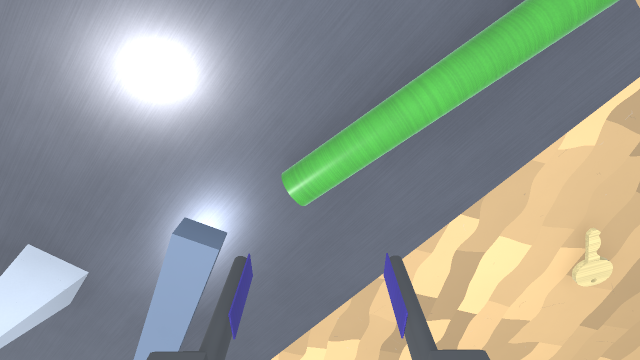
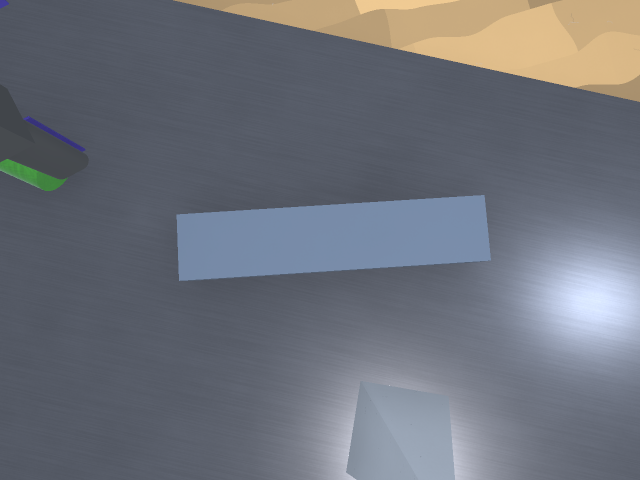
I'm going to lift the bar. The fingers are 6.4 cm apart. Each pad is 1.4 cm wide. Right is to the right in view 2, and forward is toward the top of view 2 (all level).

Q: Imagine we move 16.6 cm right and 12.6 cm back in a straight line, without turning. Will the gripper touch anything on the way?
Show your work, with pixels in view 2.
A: Path of the gripper's tip: (29, 83) to (485, 433)
Height above the table: 5.1 cm to 5.1 cm
After 16.1 cm, a finger hits the solid steel pyramid at (419, 457).
Answer: Yes.
